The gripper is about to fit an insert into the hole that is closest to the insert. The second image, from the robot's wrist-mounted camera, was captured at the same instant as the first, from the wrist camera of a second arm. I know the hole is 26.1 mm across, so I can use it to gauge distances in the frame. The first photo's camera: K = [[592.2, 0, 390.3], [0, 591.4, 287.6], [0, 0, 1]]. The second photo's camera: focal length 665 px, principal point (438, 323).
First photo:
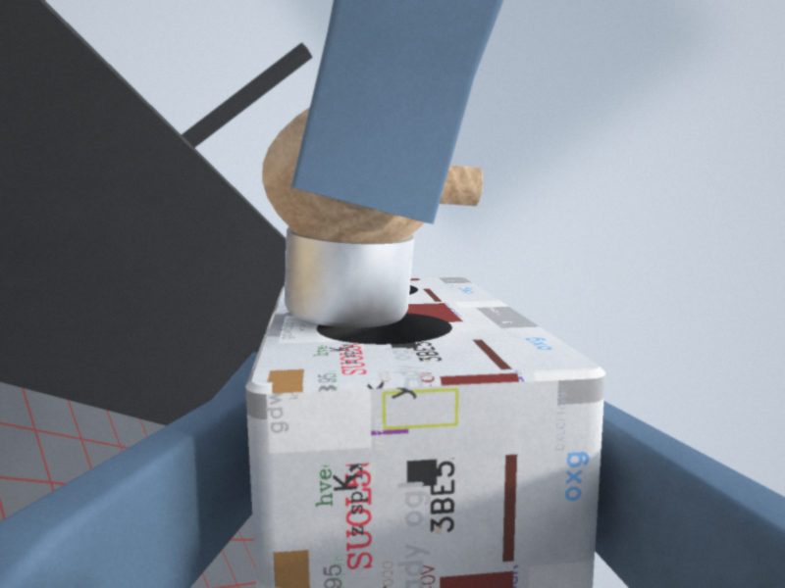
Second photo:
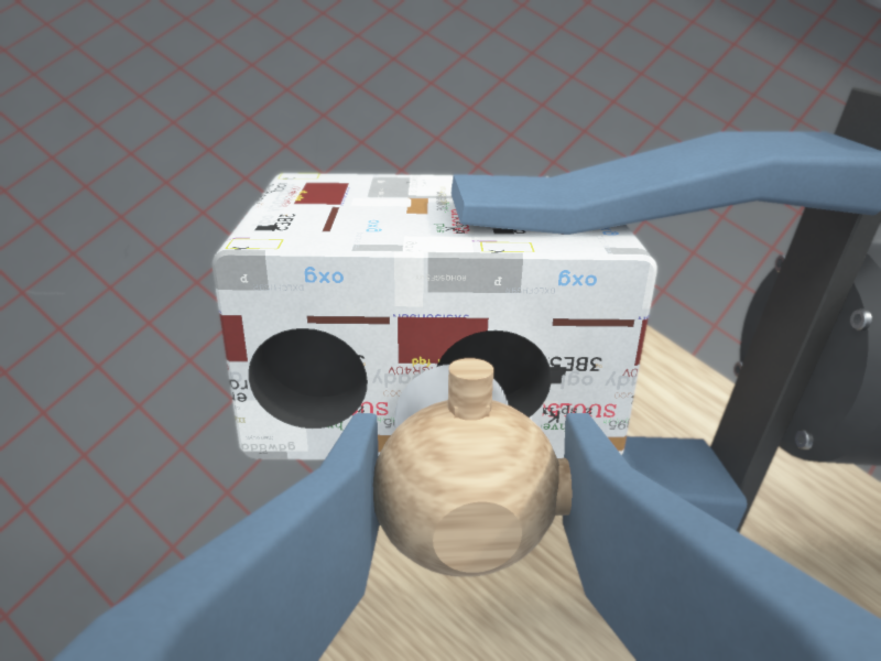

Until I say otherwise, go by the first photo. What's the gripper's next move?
Swing the insert's back end 5 degrees to the left and 4 degrees away from the viewer, pivoting on its tip. Shift the insert 8 mm to the right and 9 mm toward the viewer. Then push it straight in.
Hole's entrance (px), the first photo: (384, 326)
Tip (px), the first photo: (346, 309)
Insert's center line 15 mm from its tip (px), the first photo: (350, 237)
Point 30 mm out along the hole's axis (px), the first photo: (382, 168)
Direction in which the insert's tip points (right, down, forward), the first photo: [-0.07, 0.97, 0.25]
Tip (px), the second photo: (451, 412)
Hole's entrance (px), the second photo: (492, 382)
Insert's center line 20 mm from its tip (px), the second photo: (462, 465)
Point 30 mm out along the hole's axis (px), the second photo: (505, 472)
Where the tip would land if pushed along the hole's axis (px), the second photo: (450, 407)
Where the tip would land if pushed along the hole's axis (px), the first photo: (346, 317)

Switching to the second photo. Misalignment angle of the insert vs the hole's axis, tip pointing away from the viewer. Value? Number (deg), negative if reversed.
4

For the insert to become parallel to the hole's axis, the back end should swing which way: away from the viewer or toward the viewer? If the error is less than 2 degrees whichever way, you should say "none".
Away
